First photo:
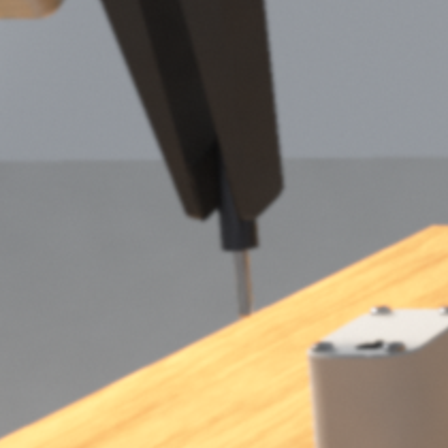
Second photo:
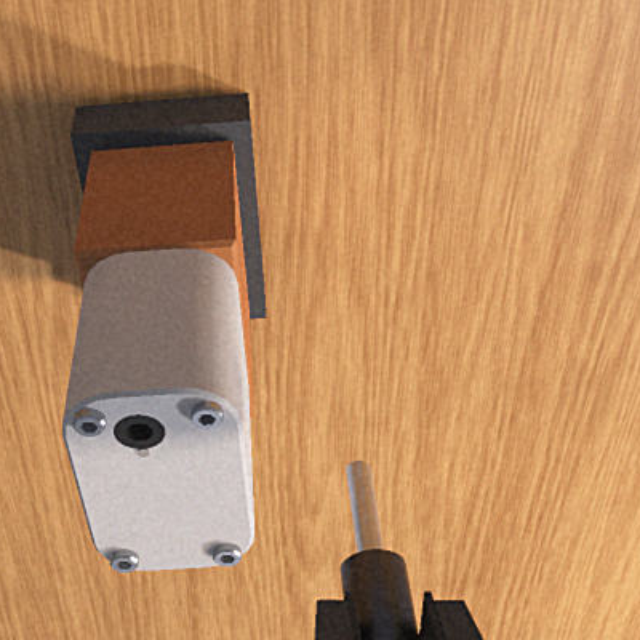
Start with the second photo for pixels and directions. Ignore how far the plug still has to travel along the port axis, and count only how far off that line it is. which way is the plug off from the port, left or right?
right
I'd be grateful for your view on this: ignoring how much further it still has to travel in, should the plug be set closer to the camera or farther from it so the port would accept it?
closer
